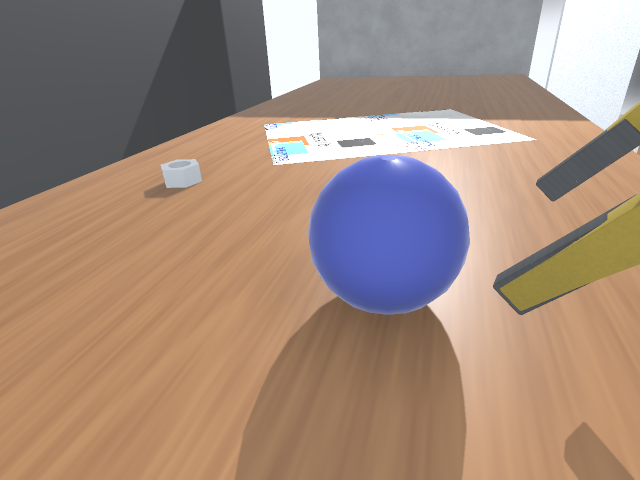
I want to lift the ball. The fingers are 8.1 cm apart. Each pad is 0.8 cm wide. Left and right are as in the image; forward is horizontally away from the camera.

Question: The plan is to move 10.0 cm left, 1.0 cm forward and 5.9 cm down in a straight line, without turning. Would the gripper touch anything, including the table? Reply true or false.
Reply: true
